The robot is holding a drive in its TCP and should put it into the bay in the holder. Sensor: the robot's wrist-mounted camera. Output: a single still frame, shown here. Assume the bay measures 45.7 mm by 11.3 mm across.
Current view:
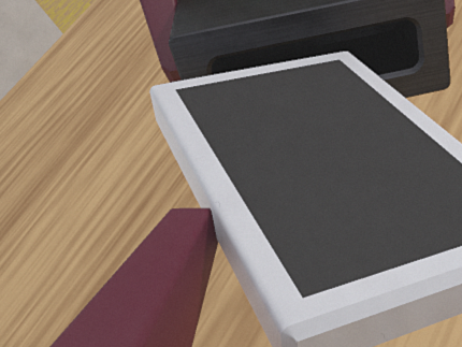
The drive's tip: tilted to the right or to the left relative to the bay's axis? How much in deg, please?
16.6° left
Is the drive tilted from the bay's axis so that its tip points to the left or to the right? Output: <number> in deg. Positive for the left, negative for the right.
16.6
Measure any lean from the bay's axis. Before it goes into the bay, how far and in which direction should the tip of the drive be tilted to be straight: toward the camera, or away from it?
2.6° away from the camera
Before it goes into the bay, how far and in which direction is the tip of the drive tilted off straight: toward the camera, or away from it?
2.6° toward the camera
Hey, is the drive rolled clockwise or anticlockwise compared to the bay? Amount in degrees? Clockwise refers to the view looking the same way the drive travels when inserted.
8.5° clockwise
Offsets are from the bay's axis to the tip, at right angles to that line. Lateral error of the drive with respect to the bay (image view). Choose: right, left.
Left
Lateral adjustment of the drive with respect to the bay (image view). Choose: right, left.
Right
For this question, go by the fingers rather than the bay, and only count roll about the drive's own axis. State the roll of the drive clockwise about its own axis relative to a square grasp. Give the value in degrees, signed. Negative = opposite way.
0.8
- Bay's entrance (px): (318, 65)
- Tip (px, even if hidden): (255, 84)
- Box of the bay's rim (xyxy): [207, 19, 421, 109]
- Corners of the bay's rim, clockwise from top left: (207, 62), (416, 19), (421, 68), (223, 109)
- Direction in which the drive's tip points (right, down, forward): [-0.46, -0.55, 0.70]
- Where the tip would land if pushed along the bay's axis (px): (254, 73)
